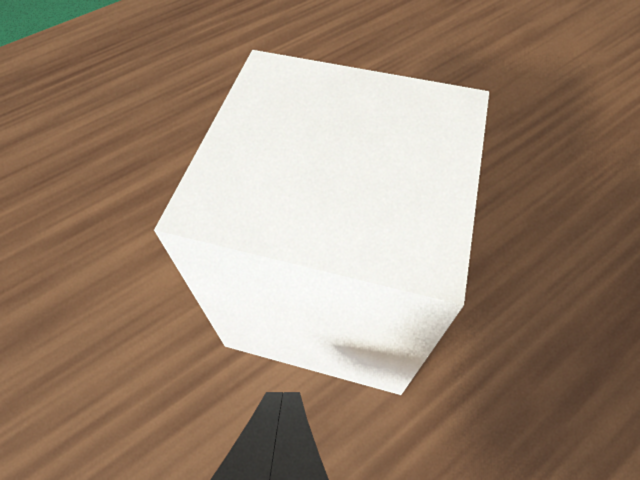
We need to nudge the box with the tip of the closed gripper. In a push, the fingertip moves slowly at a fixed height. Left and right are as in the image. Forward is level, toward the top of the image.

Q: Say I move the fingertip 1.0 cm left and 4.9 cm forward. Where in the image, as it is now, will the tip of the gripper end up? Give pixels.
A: (257, 235)

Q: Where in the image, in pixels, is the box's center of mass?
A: (334, 240)

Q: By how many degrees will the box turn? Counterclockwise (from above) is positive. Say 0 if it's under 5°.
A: -27
